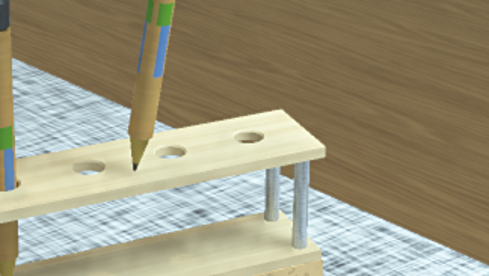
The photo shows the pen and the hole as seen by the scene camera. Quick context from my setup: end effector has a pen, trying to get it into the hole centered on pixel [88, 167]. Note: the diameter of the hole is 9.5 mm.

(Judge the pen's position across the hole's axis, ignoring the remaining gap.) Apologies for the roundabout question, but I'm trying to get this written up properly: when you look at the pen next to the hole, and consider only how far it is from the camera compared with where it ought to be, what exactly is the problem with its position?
It's too close to the camera
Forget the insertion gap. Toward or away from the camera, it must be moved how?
Away from the camera
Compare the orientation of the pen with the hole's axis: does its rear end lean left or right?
right
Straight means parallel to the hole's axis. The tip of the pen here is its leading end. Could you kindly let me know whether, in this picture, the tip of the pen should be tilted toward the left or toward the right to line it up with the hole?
The tip should be tilted toward the right.
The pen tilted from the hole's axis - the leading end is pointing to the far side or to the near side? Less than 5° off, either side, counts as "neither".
neither
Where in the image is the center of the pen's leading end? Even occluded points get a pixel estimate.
x=134, y=170
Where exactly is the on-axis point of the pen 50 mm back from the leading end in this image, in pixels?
x=157, y=24
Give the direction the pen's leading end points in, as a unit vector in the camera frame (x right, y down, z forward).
[-0.18, 0.91, 0.37]
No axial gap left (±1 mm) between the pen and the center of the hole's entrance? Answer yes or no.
yes
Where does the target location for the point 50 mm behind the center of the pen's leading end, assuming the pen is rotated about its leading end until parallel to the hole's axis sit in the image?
x=133, y=21
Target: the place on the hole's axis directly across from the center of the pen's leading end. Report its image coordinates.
x=88, y=166
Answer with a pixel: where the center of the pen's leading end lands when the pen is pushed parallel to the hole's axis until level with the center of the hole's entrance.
x=134, y=171
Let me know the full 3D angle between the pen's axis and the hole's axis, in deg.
8.5°
